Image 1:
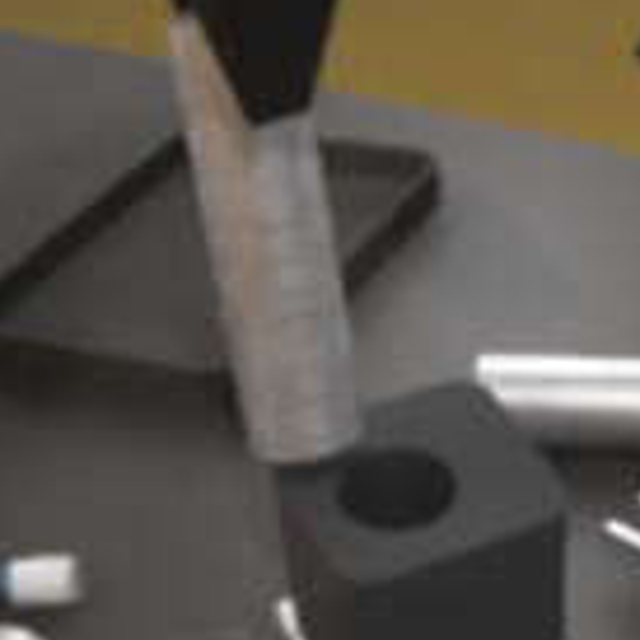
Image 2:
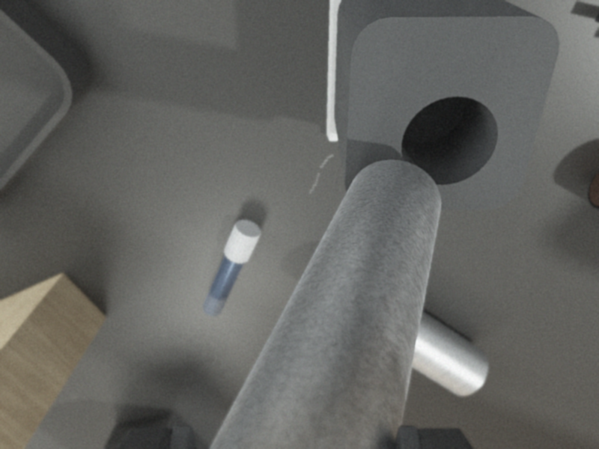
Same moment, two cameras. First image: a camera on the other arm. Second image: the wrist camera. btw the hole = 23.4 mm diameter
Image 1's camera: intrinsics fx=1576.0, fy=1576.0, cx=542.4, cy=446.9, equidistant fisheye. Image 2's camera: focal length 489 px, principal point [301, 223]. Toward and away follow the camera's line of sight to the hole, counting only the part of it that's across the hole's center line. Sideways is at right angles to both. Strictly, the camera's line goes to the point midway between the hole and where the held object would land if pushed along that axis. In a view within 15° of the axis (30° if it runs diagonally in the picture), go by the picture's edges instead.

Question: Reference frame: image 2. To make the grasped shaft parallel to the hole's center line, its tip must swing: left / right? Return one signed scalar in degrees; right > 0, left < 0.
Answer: -16
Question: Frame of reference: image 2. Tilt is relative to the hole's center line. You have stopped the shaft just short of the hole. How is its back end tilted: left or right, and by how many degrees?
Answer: Left, 16°
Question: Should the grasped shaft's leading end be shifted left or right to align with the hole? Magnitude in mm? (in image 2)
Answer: 17.8 mm right
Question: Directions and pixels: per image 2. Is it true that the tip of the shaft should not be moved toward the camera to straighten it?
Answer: No
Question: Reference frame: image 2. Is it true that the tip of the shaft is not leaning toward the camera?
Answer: Yes
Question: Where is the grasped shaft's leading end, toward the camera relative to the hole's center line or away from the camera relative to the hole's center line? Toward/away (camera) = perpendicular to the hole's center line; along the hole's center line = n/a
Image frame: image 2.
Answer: Away
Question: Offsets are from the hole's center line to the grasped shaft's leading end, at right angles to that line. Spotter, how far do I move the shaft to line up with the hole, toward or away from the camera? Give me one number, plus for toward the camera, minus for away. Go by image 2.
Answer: +4.4 mm
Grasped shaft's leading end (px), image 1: [308, 436]
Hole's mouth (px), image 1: [397, 488]
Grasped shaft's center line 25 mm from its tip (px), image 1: [284, 313]
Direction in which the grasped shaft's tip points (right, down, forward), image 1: [0.12, 0.90, 0.41]
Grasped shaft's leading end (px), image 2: [393, 202]
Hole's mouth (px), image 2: [449, 143]
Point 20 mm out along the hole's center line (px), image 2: [473, 182]
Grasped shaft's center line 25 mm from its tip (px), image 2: [373, 259]
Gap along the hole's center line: 7.6 mm
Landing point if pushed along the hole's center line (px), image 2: [388, 187]
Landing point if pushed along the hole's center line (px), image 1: [311, 465]
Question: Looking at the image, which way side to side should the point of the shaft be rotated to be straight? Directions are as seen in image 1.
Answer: Left
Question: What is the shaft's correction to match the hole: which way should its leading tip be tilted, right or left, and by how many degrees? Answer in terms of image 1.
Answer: Left, 5 degrees
